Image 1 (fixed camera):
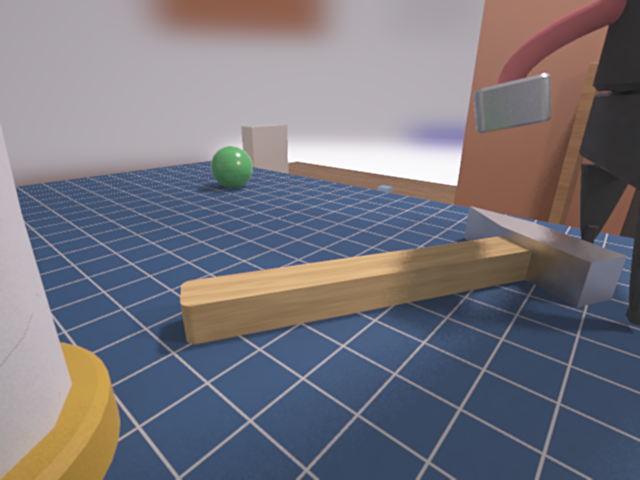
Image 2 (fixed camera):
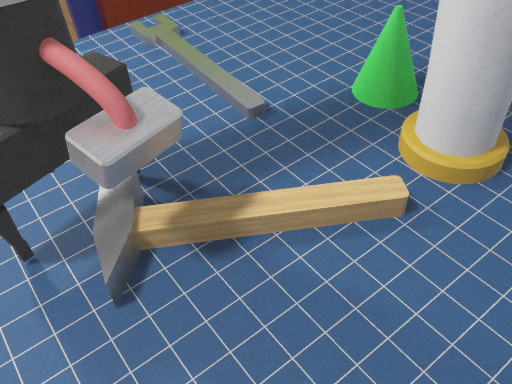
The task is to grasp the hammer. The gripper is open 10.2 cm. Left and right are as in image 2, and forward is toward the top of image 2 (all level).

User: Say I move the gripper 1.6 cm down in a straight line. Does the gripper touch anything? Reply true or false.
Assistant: true
